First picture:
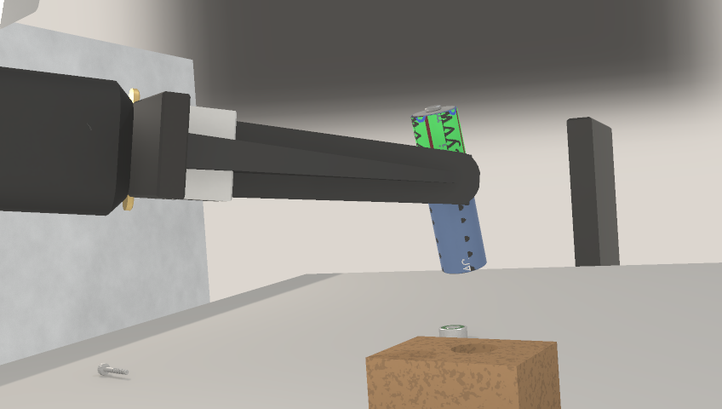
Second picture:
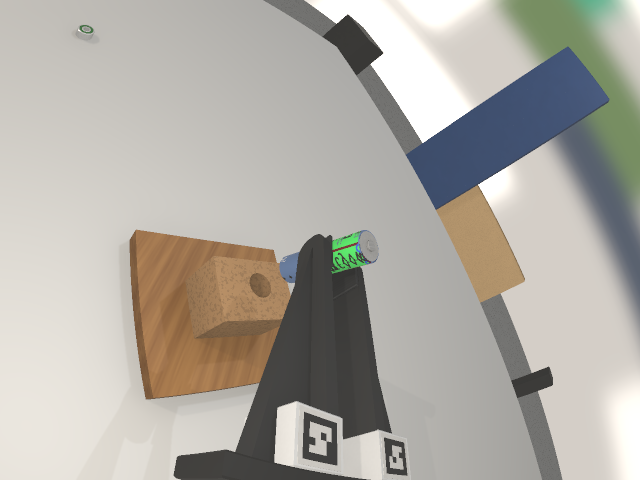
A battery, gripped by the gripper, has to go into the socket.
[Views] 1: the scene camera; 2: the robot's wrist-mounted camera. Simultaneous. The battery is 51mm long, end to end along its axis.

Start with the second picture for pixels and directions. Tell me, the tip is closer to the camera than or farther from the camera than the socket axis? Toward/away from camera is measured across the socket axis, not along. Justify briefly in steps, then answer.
The second picture: tip at [289, 269], socket at [260, 285]
The first picture: tip at [464, 266], socket at [474, 348]
Let g be the gap along the axis, d the offset away from the second picture's camera, and s the offset downward in the second picture
s ≈ 1.2 mm
In the second picture it looks 16.9 mm out along the axis: 0.69 g + 0.72 d = 16.9
In the first picture it looks 25.3 mm out along the axis: 0.98 g + 0.01 d - 0.2 s = 25.3
Solving: g = 26.1 mm, d = -1.5 mm
=> closer
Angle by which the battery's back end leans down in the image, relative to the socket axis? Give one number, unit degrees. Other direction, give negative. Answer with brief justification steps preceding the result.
Tip at [289, 269]
50 mm back along its center line: [369, 246]
If it were straight, that would be at [365, 222]
The difference has a component of 22.0 px down in the image
At about 2.37 px/mm, that's 22.0 / 2.37 = 9.3 mm
Its back end leans asin(9.3 / 50) = 11° that way, so its tip points up in the image
=> 11
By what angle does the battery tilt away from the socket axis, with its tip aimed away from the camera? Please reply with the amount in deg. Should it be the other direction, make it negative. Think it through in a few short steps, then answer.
If it were straight, the battery would be seen about 50° from end-on
It's seen about 43° from end-on
Its back end leans 50 - 43 = 7° closer to the camera, so its tip points farther from the camera
=> 7
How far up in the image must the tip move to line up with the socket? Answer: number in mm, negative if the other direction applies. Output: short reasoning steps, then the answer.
Tip at [289, 269], socket at [260, 285]
Gap along the axis ≈ 26.1 mm
Pushed straight in, it lands at [259, 288]
Its miss has a component of 2.1 px down in the image
Scale that way ≈ 1.78 px/mm
Offset = 2.1 / 1.78 = 1.2 mm
=> 1.2
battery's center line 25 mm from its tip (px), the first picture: [449, 190]
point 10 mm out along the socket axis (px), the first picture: [472, 316]
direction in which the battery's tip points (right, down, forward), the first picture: [0.21, 0.96, 0.20]
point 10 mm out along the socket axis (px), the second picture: [271, 278]
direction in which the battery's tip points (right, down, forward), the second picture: [-0.72, 0.25, 0.65]
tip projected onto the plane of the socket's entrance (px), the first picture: [469, 349]
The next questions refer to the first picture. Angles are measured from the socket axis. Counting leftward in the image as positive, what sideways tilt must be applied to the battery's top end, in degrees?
-7°
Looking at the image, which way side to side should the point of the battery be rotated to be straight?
Left
